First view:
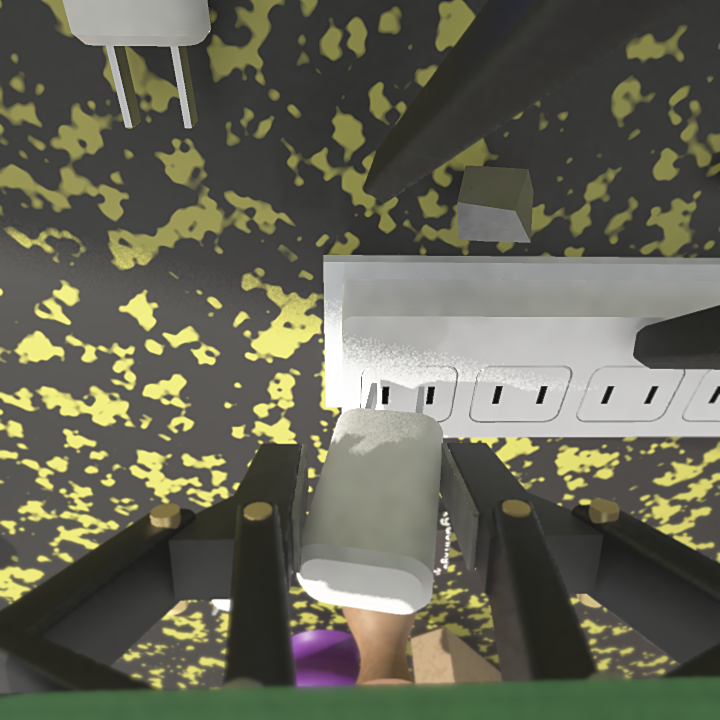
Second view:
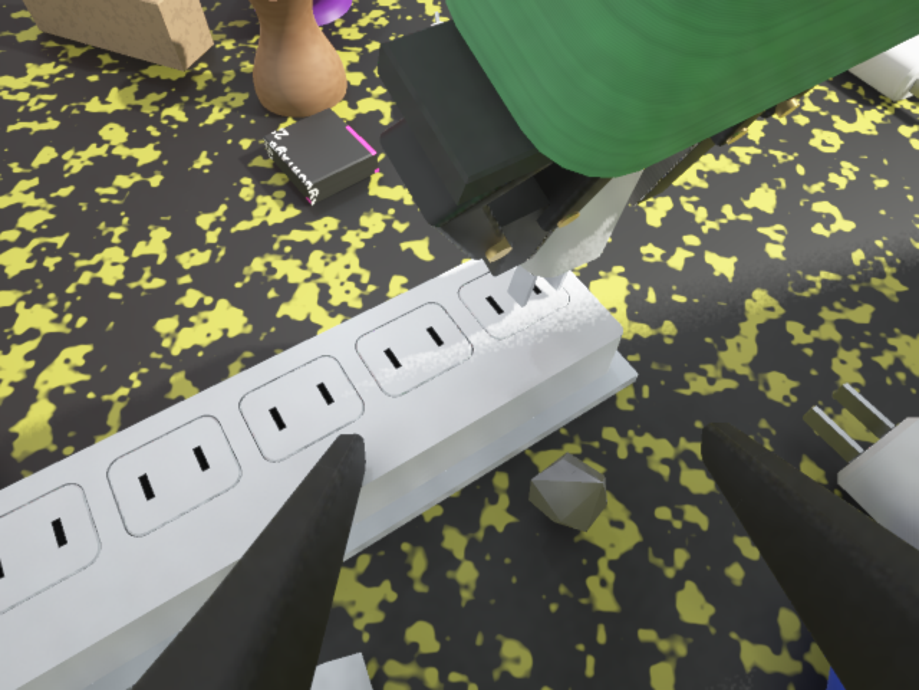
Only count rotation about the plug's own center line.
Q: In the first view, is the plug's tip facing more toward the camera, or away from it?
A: Away
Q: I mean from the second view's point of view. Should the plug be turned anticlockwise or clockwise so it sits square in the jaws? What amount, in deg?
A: 4 degrees clockwise
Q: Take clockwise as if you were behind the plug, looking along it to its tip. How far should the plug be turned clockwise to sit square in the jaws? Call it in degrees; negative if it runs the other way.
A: 4
